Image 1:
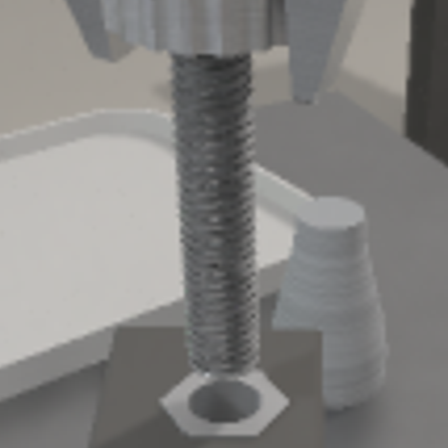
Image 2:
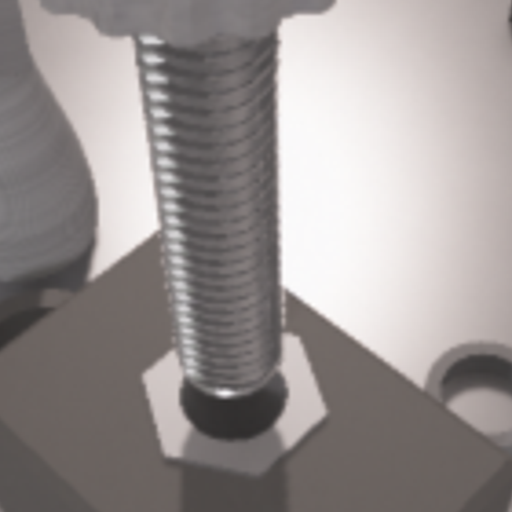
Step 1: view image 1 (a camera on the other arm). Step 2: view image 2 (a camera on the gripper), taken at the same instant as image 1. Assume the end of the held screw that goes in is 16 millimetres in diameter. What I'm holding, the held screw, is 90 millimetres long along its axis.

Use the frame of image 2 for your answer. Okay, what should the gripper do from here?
It's lined up and straight, so slide it straight in.
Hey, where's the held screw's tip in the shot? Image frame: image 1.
(223, 361)
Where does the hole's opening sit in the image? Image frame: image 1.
(225, 401)
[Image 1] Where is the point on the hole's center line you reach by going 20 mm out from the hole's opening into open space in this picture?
(221, 327)
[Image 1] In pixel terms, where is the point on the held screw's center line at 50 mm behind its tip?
(214, 151)
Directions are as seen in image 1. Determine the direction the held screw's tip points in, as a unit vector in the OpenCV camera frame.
[-0.05, 0.78, 0.62]
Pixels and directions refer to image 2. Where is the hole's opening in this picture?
(233, 393)
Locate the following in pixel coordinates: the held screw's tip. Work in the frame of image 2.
(230, 354)
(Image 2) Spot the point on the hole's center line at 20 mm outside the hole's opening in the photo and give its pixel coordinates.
(228, 319)
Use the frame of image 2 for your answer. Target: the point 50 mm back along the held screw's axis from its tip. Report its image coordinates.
(211, 107)
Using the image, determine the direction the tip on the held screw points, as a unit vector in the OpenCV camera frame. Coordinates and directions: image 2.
[0.02, 0.58, 0.82]
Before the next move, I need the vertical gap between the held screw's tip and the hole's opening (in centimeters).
1.1 cm
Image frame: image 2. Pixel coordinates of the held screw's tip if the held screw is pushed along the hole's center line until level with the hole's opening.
(233, 392)
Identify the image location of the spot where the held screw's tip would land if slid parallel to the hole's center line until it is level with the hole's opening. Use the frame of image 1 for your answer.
(225, 400)
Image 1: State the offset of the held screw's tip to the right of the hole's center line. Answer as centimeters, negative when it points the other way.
0.0
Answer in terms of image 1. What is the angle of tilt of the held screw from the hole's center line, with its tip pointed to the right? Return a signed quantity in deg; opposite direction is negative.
0
